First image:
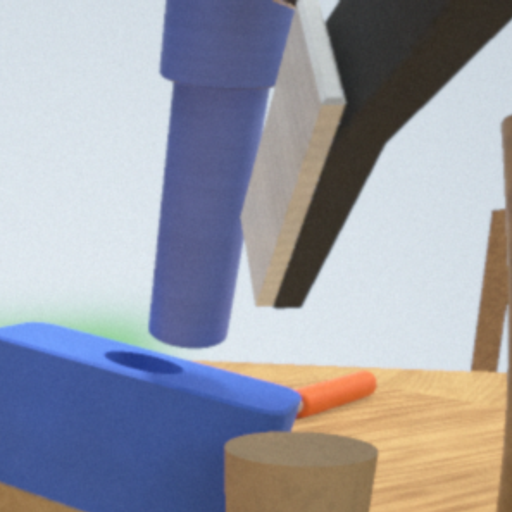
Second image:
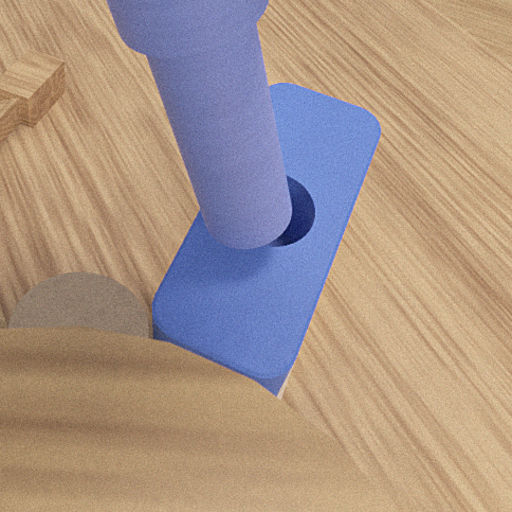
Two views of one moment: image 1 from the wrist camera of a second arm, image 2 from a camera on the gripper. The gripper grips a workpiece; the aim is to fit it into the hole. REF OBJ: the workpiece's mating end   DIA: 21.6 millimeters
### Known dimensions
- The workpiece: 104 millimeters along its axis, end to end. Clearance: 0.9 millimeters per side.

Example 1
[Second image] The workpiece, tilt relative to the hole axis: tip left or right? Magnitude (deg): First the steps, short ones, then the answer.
Tip at (247,212)
50 mm back along its center line: (204,55)
If it were straight, that would be at (276,75)
The difference has a component of 75.6 px left
At about 5.3 px/mm, that's 75.6 / 5.3 = 14.3 mm
Its tail end leans asin(14.3 / 50) = 17° that way, so its tip points right
=> right, 17°
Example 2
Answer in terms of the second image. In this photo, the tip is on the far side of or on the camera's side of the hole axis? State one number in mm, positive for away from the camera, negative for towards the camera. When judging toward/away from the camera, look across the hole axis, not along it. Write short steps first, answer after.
The second image: tip at (247,212), hole at (271,207)
The first image: tip at (187,330), hole at (143,362)
Let g be the gap along the axis, d the offset away from the second image's camera, and s the offset to the right in the second image
s ≈ -5.6 mm
In the second image it looks -2.7 mm out along the axis: 0.53 g + 0.85 d + 0.02 s = -2.7
In the first image it looks 10.5 mm out along the axis: 0.98 g + 0.03 d + 0.2 s = 10.5
Solving: g = 12.2 mm, d = -10.6 mm
=> -10.6
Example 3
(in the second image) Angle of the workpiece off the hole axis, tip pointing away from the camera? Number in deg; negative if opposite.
-4
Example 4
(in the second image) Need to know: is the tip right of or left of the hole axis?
left
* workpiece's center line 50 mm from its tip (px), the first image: (215,130)
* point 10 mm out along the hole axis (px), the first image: (151,327)
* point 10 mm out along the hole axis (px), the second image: (276,187)
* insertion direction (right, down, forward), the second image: [0.01, 0.56, 0.83]
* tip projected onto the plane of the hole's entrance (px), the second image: (242,236)
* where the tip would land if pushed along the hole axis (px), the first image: (177,374)
